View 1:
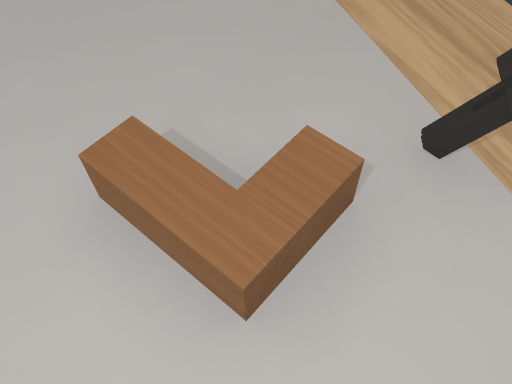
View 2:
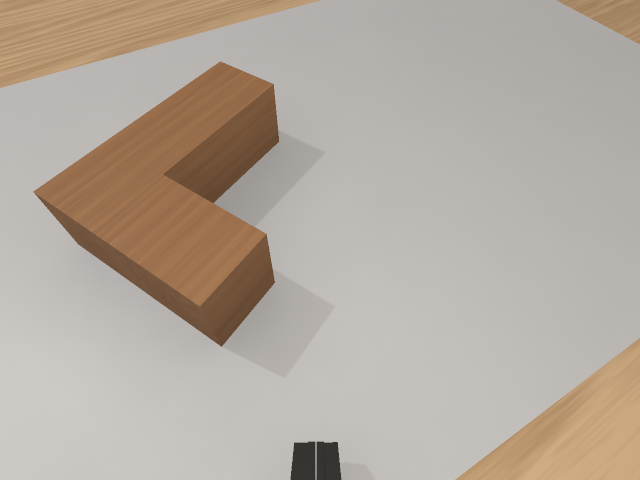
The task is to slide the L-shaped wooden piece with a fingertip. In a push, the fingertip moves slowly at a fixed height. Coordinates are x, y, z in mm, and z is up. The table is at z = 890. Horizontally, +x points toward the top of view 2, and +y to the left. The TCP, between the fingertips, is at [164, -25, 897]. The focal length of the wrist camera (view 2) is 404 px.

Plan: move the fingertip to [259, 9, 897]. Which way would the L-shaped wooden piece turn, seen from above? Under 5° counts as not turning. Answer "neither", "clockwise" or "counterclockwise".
counterclockwise
